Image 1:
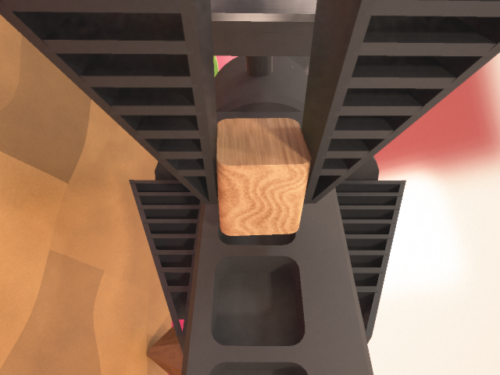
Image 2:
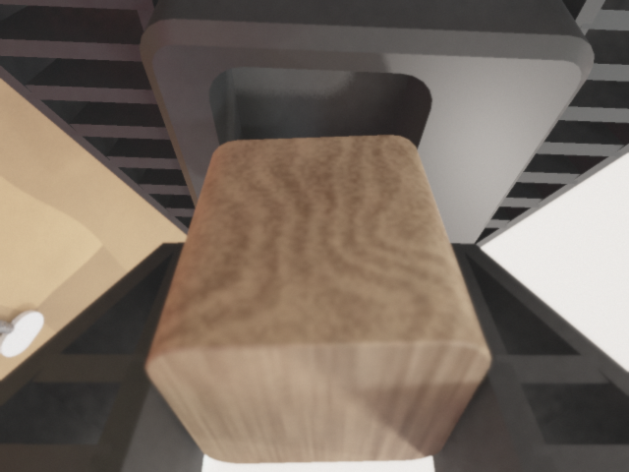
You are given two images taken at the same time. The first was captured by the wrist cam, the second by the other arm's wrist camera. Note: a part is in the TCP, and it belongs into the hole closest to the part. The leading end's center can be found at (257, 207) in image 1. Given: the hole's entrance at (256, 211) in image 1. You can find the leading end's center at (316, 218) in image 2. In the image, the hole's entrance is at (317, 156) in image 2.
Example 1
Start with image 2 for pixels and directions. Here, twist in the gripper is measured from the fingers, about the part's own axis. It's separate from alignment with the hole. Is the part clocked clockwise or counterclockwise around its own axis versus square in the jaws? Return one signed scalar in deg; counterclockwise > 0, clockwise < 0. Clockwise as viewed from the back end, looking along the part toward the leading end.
2
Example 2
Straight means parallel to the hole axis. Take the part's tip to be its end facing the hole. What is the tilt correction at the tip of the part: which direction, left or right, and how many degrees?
Right, 2°
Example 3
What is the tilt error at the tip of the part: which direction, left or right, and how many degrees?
Left, 2°
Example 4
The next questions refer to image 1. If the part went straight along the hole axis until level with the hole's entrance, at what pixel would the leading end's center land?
(257, 219)
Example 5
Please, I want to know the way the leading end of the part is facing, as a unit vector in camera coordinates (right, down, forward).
[-0.02, 0.76, 0.65]
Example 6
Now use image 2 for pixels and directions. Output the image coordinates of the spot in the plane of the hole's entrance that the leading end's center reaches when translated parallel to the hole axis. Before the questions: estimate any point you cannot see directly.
(317, 174)
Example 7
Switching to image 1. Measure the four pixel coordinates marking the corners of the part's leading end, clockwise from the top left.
(220, 184), (288, 182), (301, 233), (220, 236)
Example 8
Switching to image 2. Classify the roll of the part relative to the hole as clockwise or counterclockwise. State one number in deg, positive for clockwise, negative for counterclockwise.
-4
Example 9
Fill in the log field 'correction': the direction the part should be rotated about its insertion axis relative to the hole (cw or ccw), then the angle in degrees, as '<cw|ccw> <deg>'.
cw 4
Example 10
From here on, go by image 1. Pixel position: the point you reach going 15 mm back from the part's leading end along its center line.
(259, 170)
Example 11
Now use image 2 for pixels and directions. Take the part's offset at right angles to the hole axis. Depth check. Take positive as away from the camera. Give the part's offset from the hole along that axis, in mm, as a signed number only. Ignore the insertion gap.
+3.4
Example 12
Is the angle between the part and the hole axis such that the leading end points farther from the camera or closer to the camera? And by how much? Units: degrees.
12° farther
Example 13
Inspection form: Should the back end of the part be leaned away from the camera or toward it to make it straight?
The back end should be leaned 12° away from the camera.
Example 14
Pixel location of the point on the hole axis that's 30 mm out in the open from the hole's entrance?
(312, 387)
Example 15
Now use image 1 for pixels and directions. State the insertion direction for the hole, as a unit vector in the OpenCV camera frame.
[0.00, 0.61, 0.79]
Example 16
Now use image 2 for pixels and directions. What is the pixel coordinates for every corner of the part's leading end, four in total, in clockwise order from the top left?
(204, 140), (423, 132), (398, 274), (240, 279)
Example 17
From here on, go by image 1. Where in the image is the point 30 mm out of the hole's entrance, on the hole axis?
(258, 152)
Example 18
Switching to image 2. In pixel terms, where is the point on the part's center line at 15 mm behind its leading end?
(318, 313)
